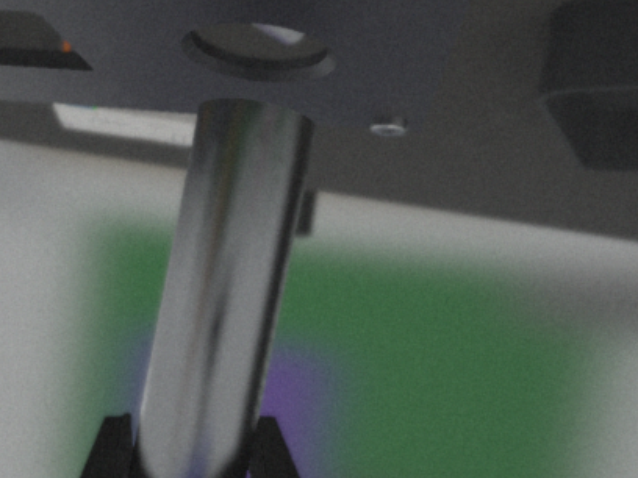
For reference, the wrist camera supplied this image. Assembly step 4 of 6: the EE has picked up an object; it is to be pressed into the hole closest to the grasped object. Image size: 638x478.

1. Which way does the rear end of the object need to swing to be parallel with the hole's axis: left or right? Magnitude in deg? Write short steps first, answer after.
Tip at [256, 120]
30 mm back along its center line: [214, 335]
If it were straight, that would be at [226, 337]
The difference has a component of 11.8 px left
At about 7.17 px/mm, that's 11.8 / 7.17 = 1.6 mm
Its rear end leans asin(1.6 / 30) = 3° that way, so its tip points right
Answer: 3° right

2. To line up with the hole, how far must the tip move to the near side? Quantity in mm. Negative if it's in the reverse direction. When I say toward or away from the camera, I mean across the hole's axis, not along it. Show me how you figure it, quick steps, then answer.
Tip at [256, 120], hole at [258, 55]
Gap along the axis ≈ 8.6 mm
Pushed straight in, it lands at [265, 55]
Its miss has a component of 1.0 px to the near side
Scale that way ≈ 2.64 px/mm
Offset = 1.0 / 2.64 = 0.4 mm
Answer: -0.4
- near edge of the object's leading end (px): [260, 101]
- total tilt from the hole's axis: 3°
